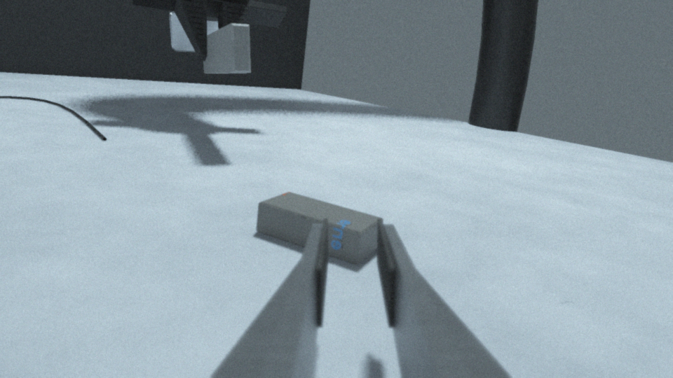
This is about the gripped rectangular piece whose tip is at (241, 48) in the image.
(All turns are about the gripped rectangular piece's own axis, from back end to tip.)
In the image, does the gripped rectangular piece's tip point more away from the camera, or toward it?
toward
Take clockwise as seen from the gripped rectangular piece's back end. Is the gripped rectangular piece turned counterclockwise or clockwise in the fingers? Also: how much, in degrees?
5.0 deg clockwise
